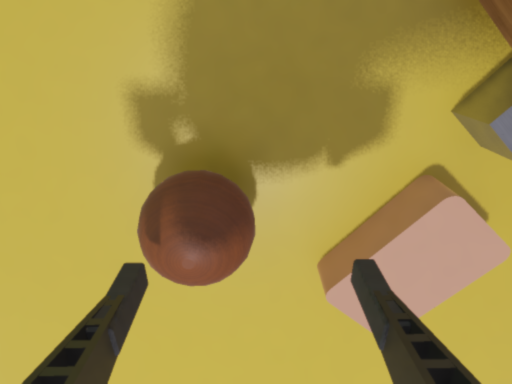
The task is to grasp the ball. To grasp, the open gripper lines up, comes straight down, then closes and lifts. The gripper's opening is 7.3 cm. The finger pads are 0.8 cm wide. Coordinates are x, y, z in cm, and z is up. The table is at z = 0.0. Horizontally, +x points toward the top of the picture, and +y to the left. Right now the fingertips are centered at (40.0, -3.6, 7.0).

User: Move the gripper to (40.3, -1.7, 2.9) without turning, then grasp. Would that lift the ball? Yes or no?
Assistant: Yes

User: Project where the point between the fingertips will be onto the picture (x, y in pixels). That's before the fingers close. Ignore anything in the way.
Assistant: (208, 210)
